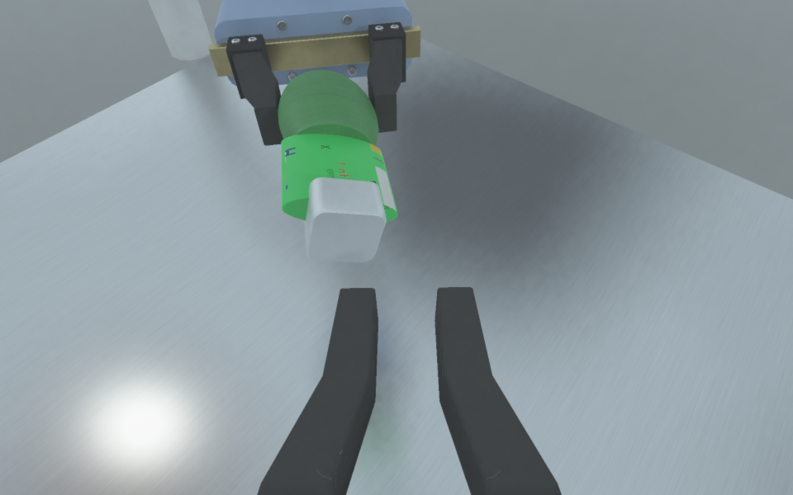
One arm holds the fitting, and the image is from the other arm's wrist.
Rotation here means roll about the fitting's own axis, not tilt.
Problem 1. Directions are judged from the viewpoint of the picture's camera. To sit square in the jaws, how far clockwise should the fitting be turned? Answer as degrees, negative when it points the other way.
-16
